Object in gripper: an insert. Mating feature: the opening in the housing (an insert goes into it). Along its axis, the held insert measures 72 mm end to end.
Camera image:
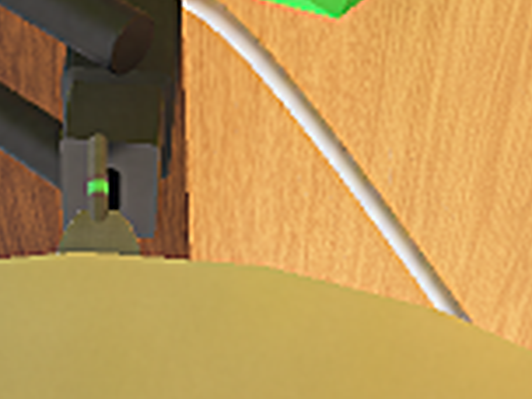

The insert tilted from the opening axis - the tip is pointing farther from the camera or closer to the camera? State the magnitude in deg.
closer, 12 deg
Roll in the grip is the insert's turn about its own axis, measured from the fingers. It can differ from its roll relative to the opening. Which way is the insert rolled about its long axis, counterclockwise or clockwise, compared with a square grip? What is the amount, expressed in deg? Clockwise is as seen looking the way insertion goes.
0 deg
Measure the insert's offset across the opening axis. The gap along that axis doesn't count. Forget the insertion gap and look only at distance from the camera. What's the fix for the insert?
Move it away from the camera.
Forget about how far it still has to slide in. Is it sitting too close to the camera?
Yes
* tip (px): (98, 150)
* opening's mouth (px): (108, 190)
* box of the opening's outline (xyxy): [96, 167, 121, 212]
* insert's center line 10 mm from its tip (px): (98, 209)
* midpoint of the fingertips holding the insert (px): (99, 358)
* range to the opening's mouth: 19.4 cm
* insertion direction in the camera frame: [0.10, -0.74, 0.66]
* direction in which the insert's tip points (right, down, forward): [0.00, -0.87, 0.49]
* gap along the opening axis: 2 mm
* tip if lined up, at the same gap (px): (107, 199)
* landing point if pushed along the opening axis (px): (99, 141)
